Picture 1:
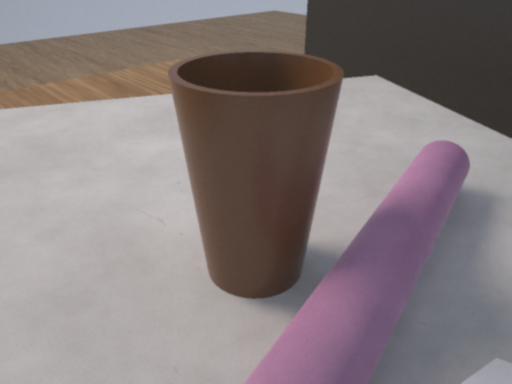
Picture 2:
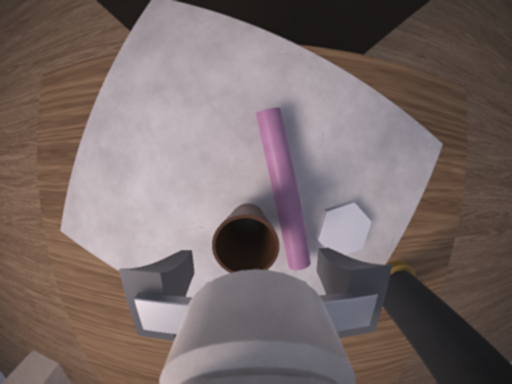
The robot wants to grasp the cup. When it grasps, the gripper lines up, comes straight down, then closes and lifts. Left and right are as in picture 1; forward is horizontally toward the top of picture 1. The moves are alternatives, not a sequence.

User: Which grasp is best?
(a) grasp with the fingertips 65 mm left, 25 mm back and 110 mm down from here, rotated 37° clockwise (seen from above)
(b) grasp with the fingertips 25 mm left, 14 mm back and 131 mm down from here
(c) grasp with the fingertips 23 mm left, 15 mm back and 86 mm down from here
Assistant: (b)
